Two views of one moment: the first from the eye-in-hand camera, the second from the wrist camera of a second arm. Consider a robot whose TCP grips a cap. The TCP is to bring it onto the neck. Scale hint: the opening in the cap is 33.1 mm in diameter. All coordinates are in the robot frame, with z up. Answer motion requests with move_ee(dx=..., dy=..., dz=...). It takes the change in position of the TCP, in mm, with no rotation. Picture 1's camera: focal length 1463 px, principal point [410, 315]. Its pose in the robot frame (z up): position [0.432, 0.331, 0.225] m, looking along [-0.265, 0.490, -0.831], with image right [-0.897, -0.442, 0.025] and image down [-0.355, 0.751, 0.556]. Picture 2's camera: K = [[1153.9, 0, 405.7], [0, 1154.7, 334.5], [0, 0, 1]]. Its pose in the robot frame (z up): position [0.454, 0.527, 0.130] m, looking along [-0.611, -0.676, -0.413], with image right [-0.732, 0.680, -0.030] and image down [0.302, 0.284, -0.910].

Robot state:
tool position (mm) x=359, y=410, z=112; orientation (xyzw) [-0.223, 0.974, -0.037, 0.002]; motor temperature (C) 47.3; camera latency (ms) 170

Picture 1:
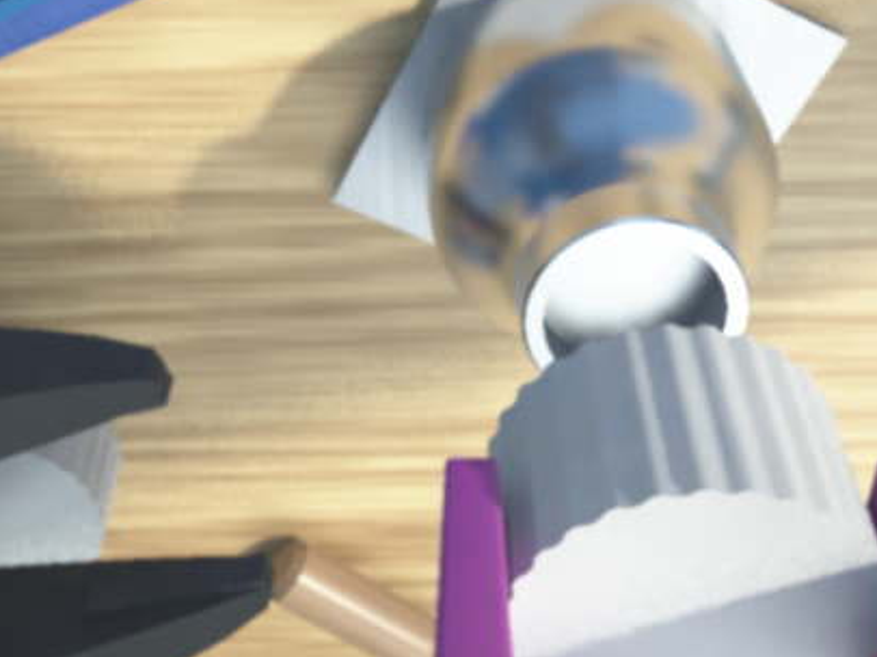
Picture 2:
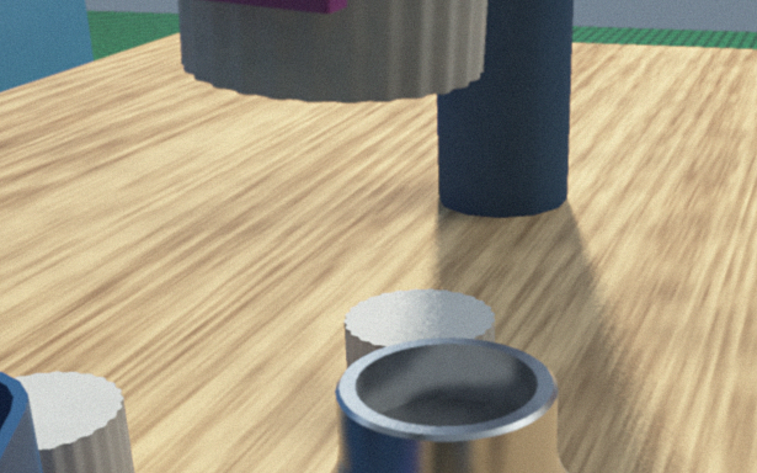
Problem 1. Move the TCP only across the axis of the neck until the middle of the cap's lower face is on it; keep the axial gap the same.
move_ee(dx=-11, dy=9, dz=0)
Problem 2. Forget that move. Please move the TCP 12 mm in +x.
move_ee(dx=12, dy=0, dz=0)
